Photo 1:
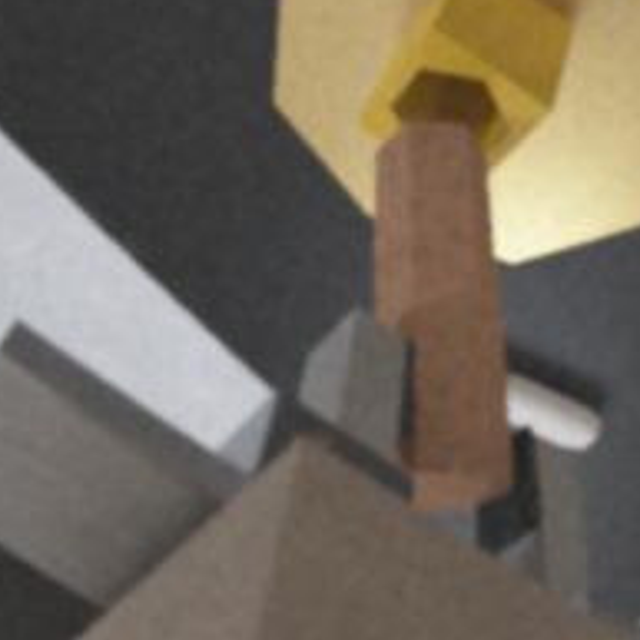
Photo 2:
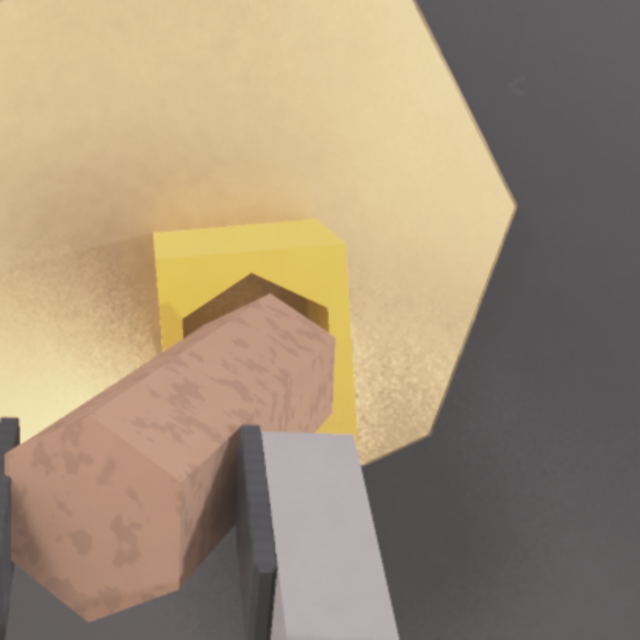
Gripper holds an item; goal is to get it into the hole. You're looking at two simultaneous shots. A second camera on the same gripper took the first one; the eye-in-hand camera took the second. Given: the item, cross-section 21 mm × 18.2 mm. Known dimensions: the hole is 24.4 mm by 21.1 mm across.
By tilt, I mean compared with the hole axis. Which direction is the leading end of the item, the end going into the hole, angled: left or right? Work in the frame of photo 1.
left
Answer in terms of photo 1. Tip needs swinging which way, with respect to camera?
Away from the camera.
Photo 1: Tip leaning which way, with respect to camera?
Toward the camera.
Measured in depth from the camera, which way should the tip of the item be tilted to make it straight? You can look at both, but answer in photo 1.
Away from the camera
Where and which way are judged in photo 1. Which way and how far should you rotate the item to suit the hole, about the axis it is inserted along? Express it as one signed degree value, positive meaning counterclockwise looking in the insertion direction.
+6°
